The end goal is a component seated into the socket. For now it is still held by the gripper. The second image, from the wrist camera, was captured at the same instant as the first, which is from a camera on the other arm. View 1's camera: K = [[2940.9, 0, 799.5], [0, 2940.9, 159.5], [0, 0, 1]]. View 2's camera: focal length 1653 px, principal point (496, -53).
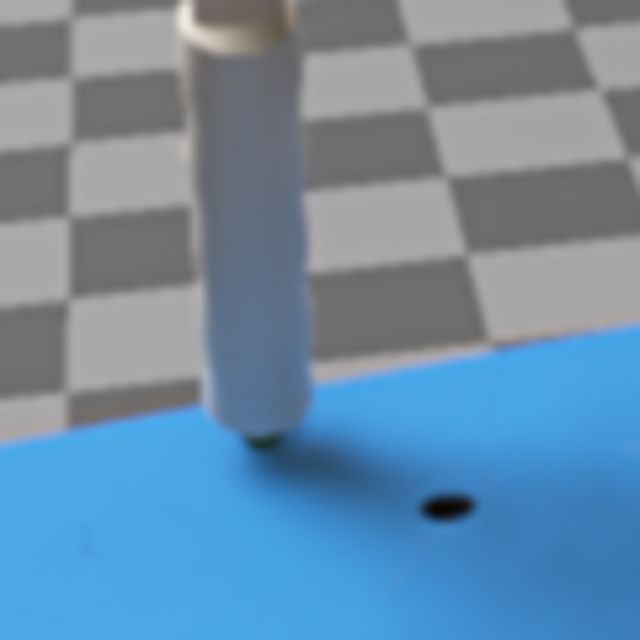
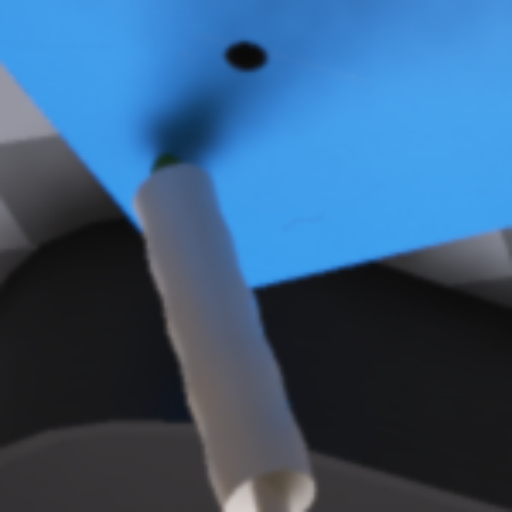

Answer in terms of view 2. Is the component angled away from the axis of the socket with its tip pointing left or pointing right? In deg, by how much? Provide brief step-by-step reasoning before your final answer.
Tip at (164, 162)
30 mm back along its center line: (232, 381)
If it were straight, that would be at (118, 422)
The difference has a component of 106.6 px right
At about 11.32 px/mm, that's 106.6 / 11.32 = 9.4 mm
Its tail end leans asin(9.4 / 30) = 18° that way, so its tip points left
So: 18° left
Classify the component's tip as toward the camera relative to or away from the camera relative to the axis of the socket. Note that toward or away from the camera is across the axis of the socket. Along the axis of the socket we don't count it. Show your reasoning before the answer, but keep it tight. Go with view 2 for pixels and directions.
View 2: tip at (164, 162), socket at (246, 56)
View 1: tip at (261, 438), socket at (447, 507)
Let g be the gap along the axis, d the offset away from view 2's camera, and s the offset to the right in view 2
s ≈ -6.3 mm
In view 2 it looks 11.9 mm out along the axis: 0.73 g + 0.68 d + 0.02 s = 11.9
In view 1 it looks -13.7 mm across the axis (right is positive): -0.94 d - 0.35 s = -13.7
Solving: g = 0.7 mm, d = 16.9 mm
So: Away
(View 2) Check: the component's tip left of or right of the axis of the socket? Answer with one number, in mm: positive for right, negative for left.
-6.3
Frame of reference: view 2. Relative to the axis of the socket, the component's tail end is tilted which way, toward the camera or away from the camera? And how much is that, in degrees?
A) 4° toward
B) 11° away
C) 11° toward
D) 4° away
C
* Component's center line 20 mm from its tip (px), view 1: (251, 257)
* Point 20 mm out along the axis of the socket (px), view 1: (428, 262)
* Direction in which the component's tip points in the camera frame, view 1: [-0.09, 0.71, 0.70]
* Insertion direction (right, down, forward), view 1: [0.02, 0.91, 0.41]
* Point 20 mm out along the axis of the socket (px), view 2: (222, 222)
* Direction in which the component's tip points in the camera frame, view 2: [-0.35, -0.55, 0.75]
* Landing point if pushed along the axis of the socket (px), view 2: (165, 158)
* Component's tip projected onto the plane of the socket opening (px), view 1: (262, 445)
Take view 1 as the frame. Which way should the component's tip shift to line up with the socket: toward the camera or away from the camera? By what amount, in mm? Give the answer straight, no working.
12.4 mm toward
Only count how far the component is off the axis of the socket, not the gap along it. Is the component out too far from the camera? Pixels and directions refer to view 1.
Yes
